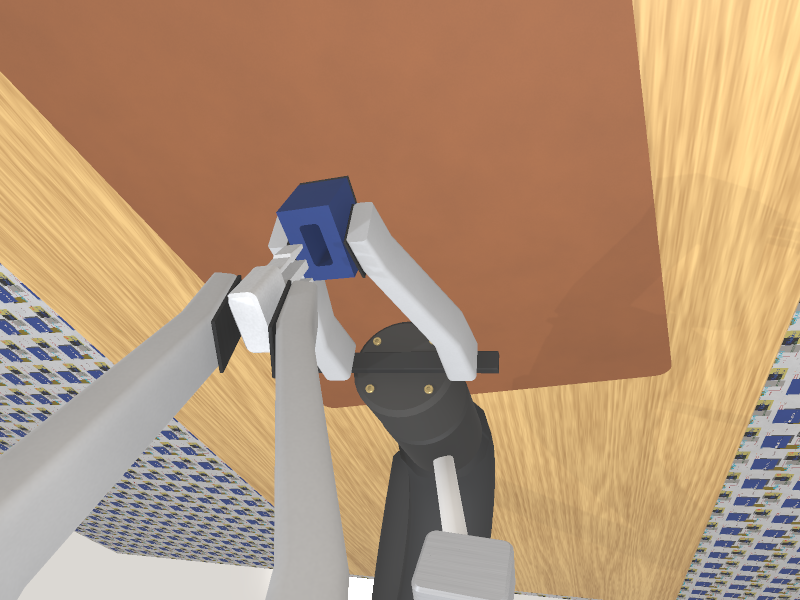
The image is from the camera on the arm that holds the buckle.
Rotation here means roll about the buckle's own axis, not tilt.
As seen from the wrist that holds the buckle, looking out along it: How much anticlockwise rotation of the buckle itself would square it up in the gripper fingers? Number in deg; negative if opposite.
-17
